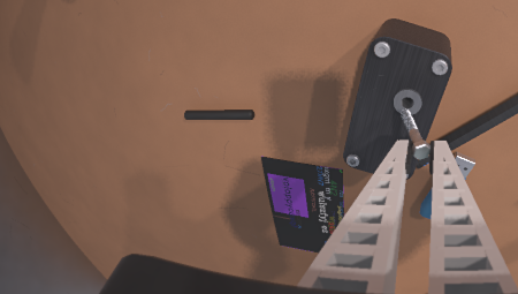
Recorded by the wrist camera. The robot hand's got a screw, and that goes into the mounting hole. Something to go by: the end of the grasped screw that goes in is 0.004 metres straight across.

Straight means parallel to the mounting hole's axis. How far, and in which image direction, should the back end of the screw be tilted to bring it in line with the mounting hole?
19.4° to the left
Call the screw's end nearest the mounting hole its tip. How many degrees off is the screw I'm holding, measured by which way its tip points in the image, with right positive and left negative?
-19.4°
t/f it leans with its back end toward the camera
false
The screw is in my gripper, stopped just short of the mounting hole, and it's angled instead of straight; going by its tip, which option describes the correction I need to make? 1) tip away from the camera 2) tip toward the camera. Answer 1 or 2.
1
